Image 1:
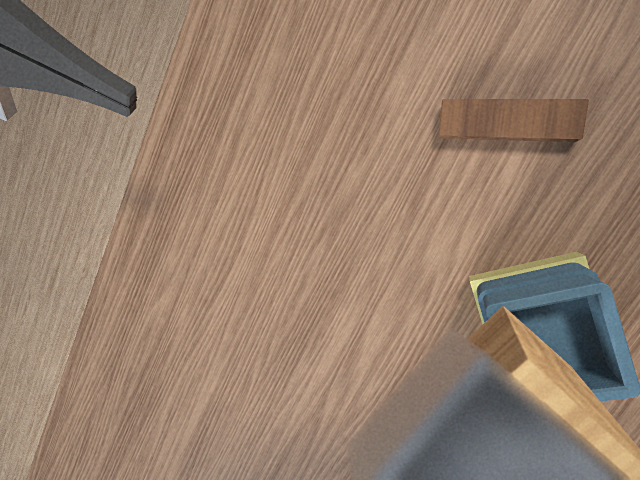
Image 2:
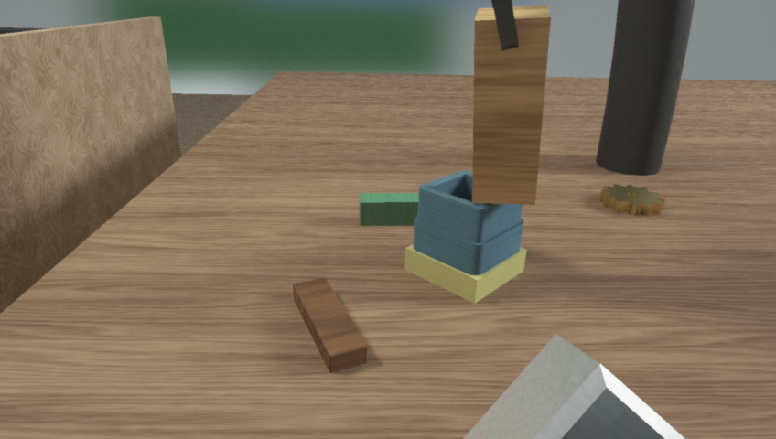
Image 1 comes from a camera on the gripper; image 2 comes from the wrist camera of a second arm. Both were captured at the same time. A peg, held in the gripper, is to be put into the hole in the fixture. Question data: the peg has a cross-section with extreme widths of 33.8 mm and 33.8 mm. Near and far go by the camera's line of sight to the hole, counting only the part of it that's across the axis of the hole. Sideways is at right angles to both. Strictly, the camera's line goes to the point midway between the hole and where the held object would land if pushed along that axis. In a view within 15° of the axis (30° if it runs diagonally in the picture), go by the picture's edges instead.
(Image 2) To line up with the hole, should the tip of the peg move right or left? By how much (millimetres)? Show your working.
Tip at (503, 189), hole at (472, 187)
Gap along the axis ≈ 4.4 mm
Pushed straight in, it lands at (502, 196)
Its miss has a component of 31.4 px right
Scale that way ≈ 1.71 px/mm
Offset = 31.4 / 1.71 = 18.4 mm
Answer: Left, 18.4 mm
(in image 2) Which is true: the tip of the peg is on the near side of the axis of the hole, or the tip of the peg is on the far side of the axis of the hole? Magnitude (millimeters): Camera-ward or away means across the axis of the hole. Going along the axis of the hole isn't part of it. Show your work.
Image 2: tip at (503, 189), hole at (472, 187)
Image 1: tip at (505, 362), hole at (559, 349)
Let g be the gap along the axis, d the offset away from image 2's camera, and s the offset to the right in image 2
s ≈ 18.4 mm
In image 2 it looks 0.1 mm out along the axis: 0.94 g + 0.34 d - 0.01 s = 0.1
In image 1 it looks -3.7 mm out along the axis: 0.38 g + 0.89 d + 0.25 s = -3.7
Solving: g = 4.3 mm, d = -11.2 mm
Answer: Near side, 11.2 mm
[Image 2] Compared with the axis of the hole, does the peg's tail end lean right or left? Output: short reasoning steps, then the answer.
Tip at (503, 189)
50 mm back along its center line: (507, 105)
If it were straight, that would be at (514, 102)
The difference has a component of 6.7 px left
At about 1.92 px/mm, that's 6.7 / 1.92 = 3.5 mm
Its tail end leans asin(3.5 / 50) = 4° that way, so its tip points right
Answer: Left
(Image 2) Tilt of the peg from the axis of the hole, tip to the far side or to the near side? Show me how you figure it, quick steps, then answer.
If it were straight, the peg would be seen about 70° from end-on
It's seen about 63° from end-on
Its tail end leans 70 - 63 = 7° to the near side, so its tip points to the far side
Answer: Far side
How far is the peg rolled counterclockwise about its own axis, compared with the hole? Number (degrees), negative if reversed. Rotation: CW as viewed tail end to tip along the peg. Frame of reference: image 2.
+32
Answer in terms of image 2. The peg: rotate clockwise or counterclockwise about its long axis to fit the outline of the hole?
Clockwise
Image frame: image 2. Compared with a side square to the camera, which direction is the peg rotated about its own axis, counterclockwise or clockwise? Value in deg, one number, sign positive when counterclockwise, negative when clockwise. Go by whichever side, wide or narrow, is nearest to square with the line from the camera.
0
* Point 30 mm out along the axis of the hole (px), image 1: (579, 380)
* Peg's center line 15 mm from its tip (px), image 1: (508, 371)
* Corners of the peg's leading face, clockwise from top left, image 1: (446, 358), (502, 305), (571, 366), (508, 419)
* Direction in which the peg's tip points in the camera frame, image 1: [0.38, 0.04, 0.93]
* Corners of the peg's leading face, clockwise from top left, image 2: (475, 176), (533, 177), (535, 204), (472, 202)
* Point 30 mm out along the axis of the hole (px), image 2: (476, 139)
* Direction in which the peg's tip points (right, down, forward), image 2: [0.07, 0.86, 0.51]
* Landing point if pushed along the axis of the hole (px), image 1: (504, 358)
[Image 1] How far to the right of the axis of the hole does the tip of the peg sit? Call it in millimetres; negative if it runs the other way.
-21.4
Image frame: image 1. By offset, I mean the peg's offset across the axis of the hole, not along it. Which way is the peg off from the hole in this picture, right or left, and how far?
Left, 21.4 mm
